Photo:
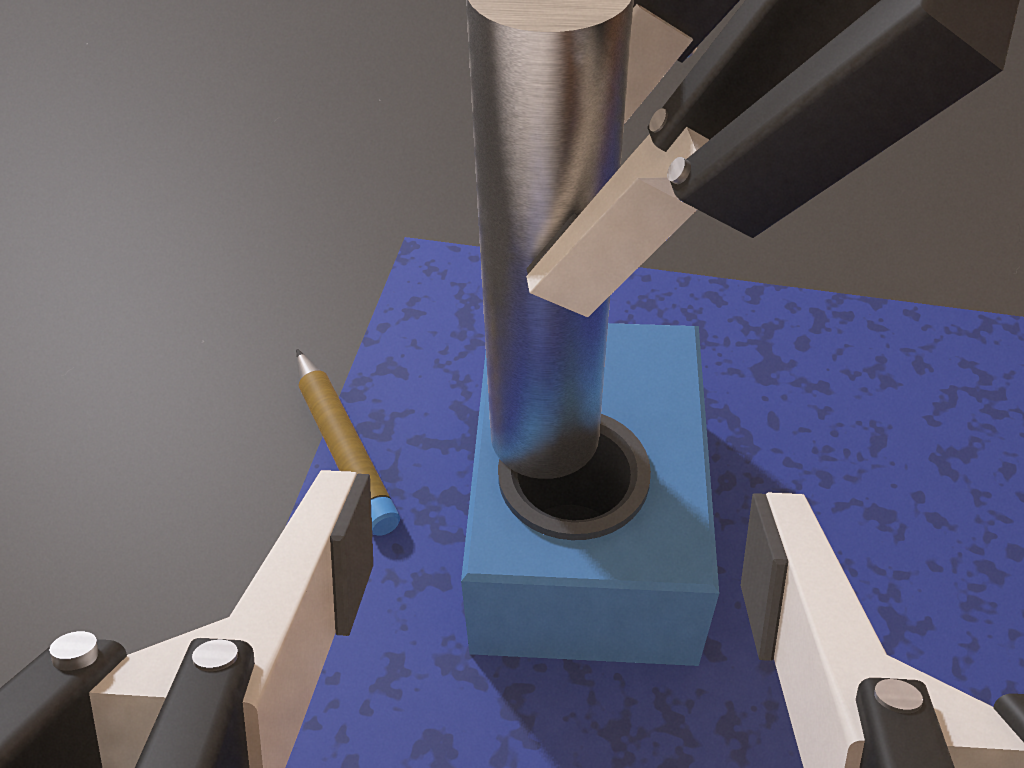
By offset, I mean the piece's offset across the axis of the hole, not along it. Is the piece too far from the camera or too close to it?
Too far from the camera, by 12 mm.
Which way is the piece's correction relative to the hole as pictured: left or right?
Right
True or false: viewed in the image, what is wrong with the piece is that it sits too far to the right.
False
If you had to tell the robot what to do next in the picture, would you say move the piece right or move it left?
I'd say move it right.
